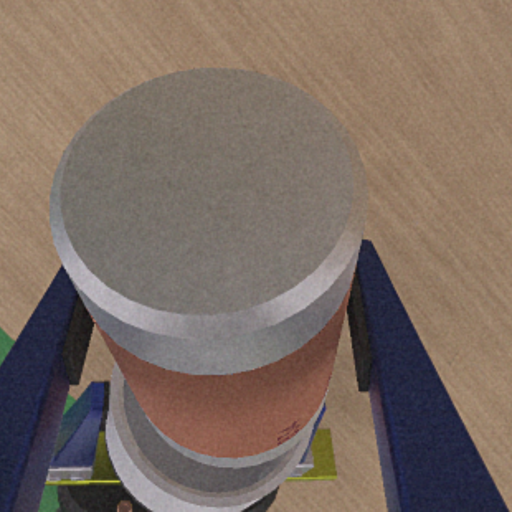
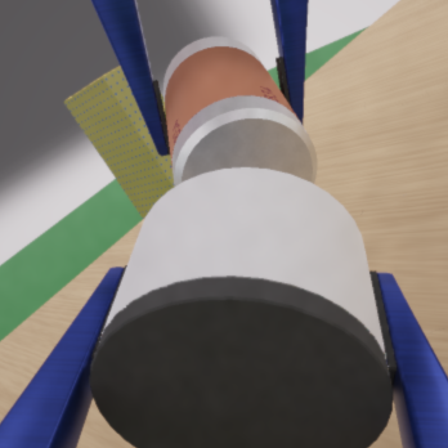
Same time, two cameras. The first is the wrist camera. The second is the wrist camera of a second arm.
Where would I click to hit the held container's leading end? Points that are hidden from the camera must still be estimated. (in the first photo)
(231, 364)

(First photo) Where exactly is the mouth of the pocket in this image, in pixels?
(214, 389)

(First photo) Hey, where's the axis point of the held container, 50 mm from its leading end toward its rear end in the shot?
(216, 258)

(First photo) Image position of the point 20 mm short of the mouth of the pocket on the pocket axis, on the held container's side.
(229, 365)

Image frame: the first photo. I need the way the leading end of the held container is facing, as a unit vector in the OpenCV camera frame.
[0.09, 0.61, 0.79]

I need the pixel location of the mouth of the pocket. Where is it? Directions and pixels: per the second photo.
(249, 263)

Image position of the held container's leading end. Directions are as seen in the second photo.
(248, 179)

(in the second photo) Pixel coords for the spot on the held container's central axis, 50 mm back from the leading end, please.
(223, 110)

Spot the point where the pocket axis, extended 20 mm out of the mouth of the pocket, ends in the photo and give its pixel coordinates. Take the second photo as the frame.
(253, 213)

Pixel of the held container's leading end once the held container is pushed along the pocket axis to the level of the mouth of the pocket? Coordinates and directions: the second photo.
(240, 253)

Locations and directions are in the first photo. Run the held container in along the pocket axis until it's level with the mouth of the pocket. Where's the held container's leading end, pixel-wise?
(207, 402)

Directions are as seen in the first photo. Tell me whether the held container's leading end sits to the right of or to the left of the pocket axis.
Left

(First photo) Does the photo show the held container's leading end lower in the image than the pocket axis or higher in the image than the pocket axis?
Lower

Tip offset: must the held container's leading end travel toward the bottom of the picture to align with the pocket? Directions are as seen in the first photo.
No

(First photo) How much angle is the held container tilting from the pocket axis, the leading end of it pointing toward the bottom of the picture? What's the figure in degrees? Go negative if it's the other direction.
1.1

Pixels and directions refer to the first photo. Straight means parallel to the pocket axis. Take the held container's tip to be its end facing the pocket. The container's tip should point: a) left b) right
a

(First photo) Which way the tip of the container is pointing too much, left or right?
It points too much to the right.
